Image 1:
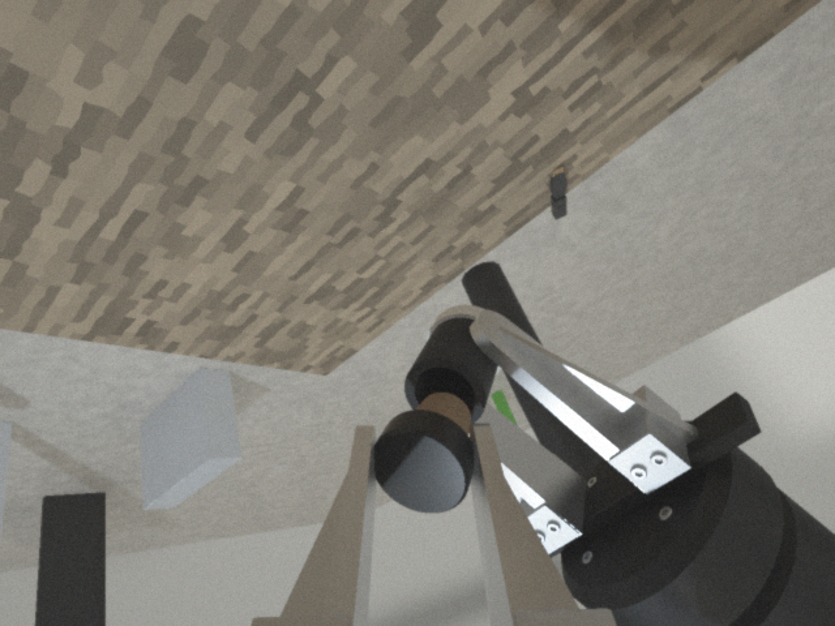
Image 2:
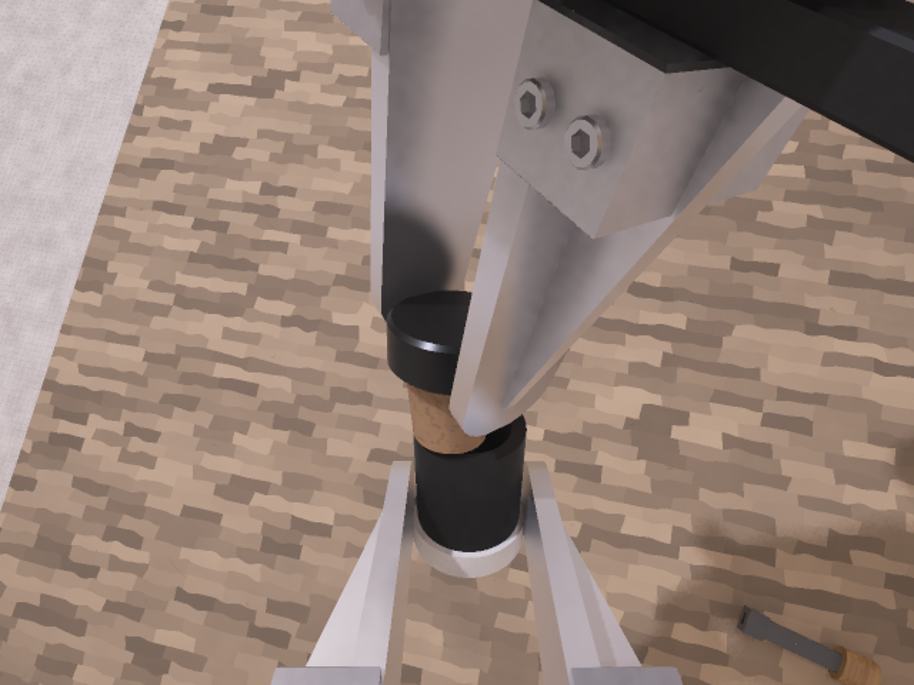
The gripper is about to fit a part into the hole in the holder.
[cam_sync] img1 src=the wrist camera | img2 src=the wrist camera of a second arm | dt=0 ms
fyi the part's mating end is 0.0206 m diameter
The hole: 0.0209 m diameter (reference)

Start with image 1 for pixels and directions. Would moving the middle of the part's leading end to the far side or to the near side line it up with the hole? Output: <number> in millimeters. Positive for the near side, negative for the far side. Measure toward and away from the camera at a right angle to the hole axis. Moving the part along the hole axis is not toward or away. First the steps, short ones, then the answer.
Image 1: leading end at [445, 415], hole at [444, 394]
Image 2: leading end at [449, 429], hole at [469, 424]
Let g be the gap along the axis, d the offset away from image 1's camera, and s the offset to the right in image 1
s ≈ 3.0 mm
In image 1 it looks 5.9 mm out along the axis: 0.62 g + 0.79 d - 0.01 s = 5.9
In image 2 it looks -1.5 mm out along the axis: 0.77 g - 0.2 d - 0.6 s = -1.5
Solving: g = 1.9 mm, d = 6.0 mm
Final answer: +6.0

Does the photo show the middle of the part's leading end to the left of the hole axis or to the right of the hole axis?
right

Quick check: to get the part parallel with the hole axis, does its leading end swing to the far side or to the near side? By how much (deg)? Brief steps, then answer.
Leading end at [445, 415]
20 mm back along its center line: [427, 452]
If it were straight, that would be at [428, 455]
The difference has a component of 2.9 px to the near side
At about 2.49 px/mm, that's 2.9 / 2.49 = 1.2 mm
Its back end leans asin(1.2 / 20) = 3° that way, so its leading end points to the far side
Final answer: near side, 3 degrees

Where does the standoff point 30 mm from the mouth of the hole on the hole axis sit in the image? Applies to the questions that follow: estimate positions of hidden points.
[416, 456]

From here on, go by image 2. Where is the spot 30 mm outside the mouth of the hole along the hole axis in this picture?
[471, 315]

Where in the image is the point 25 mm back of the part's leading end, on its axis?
[454, 336]

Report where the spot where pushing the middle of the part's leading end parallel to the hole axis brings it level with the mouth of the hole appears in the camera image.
[449, 436]

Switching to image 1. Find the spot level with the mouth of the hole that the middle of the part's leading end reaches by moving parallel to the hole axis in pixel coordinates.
[446, 411]
